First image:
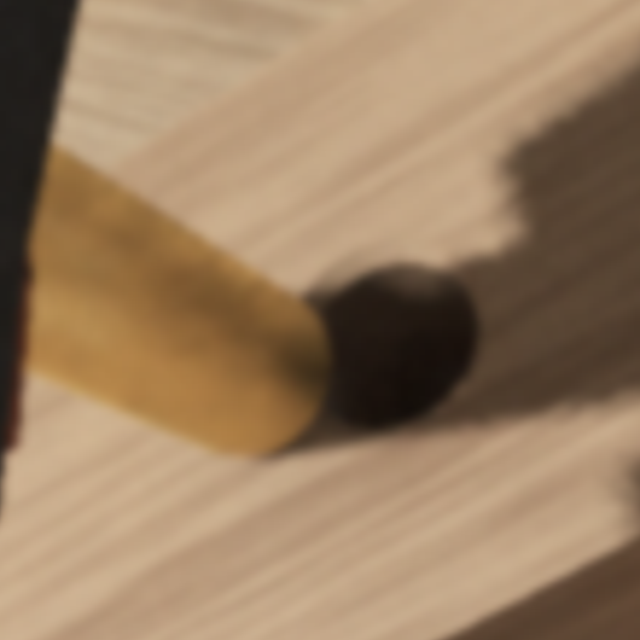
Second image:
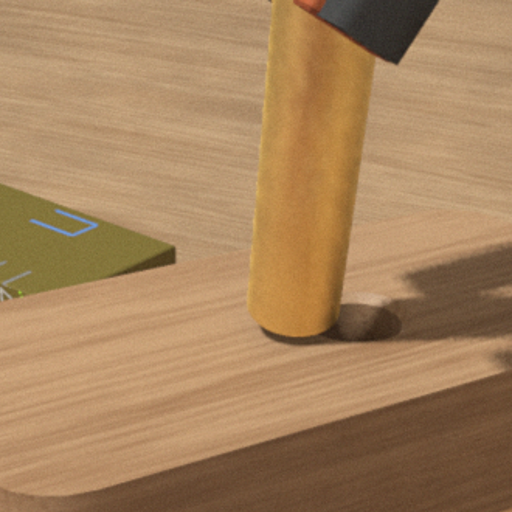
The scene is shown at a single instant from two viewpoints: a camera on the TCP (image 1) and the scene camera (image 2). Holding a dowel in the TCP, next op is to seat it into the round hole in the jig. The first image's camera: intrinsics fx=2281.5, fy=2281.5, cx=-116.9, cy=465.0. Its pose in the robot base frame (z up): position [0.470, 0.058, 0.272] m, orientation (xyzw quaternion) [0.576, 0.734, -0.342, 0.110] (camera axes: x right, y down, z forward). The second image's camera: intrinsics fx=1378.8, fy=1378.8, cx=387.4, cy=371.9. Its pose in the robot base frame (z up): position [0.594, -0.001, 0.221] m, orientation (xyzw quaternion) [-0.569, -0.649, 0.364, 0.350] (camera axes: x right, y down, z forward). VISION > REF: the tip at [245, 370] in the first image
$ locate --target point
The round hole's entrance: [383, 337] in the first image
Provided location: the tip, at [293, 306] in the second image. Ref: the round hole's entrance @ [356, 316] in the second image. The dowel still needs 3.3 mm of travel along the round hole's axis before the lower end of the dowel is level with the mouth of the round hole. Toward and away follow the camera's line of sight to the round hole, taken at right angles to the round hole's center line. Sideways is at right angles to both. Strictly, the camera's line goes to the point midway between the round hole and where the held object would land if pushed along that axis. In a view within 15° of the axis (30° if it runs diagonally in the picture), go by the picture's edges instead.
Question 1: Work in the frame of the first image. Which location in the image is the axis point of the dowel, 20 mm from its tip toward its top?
[135, 311]
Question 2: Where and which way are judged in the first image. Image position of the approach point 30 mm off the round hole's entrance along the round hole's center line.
[204, 147]
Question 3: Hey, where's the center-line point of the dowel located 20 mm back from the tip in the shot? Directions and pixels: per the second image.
[306, 194]
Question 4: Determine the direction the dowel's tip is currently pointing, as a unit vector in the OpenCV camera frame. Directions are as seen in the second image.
[-0.13, 0.74, 0.66]
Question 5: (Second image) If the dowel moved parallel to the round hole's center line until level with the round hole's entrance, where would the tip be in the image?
[293, 326]
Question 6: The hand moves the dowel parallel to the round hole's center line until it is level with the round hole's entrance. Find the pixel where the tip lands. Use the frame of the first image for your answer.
[263, 387]
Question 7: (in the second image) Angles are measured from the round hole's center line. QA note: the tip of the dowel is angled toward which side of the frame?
Left
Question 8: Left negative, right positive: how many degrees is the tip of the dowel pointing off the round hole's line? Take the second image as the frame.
-5°
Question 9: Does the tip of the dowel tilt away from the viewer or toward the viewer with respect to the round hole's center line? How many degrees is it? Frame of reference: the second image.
away, 13 degrees
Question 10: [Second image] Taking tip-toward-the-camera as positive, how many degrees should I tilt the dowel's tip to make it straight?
13 degrees
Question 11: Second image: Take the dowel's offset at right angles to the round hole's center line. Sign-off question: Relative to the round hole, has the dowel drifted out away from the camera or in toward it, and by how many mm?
In toward the camera, 4 mm
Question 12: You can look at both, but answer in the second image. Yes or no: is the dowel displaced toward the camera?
Yes
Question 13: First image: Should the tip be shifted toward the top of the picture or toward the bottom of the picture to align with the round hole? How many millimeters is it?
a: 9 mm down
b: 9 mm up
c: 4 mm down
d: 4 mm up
b
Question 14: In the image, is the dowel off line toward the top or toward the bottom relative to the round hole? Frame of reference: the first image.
Toward the bottom
